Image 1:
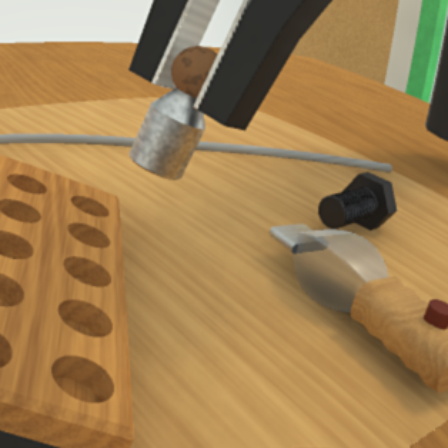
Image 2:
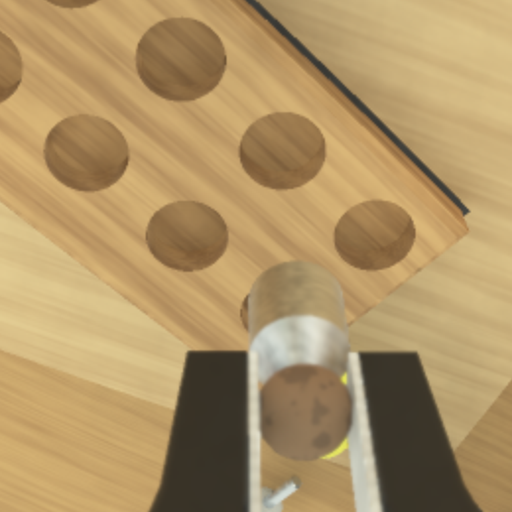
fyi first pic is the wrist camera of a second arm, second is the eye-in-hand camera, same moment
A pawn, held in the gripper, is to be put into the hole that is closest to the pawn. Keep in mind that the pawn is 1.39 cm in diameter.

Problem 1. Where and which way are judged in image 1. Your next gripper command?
It's lined up and straight, so push it straight in.
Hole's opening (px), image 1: (85, 317)
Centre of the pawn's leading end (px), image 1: (154, 166)
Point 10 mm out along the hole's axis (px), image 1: (99, 289)
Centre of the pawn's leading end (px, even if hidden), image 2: (295, 298)
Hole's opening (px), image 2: (282, 151)
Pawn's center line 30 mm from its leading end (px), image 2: (306, 437)
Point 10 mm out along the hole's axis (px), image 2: (284, 176)
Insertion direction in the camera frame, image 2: [-0.01, -0.57, 0.82]
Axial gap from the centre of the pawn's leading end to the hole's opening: 47.3 mm
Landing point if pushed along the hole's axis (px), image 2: (283, 155)
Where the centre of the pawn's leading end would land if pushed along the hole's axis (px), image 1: (84, 318)
